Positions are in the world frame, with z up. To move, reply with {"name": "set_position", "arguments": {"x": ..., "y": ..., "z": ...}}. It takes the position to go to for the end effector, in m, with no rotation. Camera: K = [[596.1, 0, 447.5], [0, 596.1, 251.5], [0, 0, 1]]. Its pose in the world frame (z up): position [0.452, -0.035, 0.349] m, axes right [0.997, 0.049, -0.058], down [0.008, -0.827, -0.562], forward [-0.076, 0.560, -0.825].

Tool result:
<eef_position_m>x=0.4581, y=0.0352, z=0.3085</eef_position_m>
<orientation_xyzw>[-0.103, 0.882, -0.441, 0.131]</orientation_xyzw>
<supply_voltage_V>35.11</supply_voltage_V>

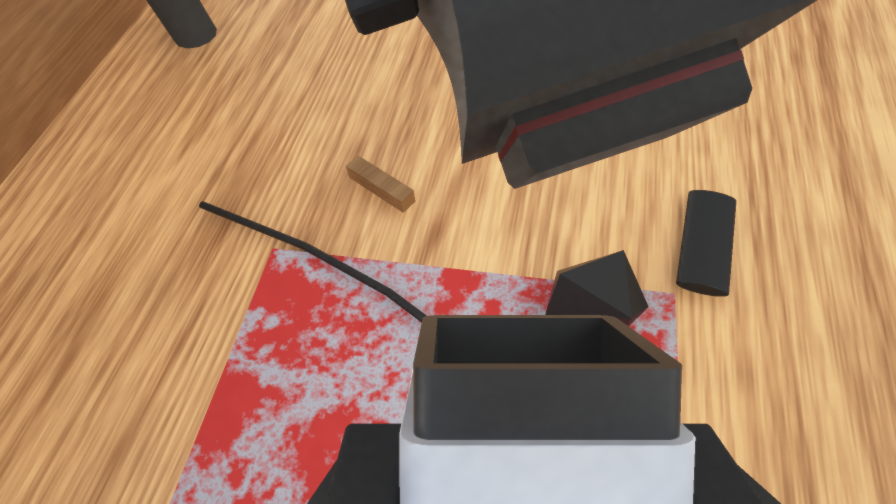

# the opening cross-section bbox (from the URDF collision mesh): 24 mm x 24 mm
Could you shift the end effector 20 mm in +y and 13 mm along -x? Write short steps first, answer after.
Now at x=0.4581, y=0.0352, z=0.3085
Move by x=-0.0130, y=0.0200, z=0.0000
x: 0.4581 - 0.0130 = 0.4451
y: 0.0352 + 0.0200 = 0.0552
z: 0.3085 + 0.0000 = 0.3085
Final answer: {"name": "set_position", "arguments": {"x": 0.4451, "y": 0.0552, "z": 0.3085}}
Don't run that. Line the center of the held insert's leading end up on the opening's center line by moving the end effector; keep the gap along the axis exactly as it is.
{"name": "set_position", "arguments": {"x": 0.4486, "y": 0.0352, "z": 0.3084}}
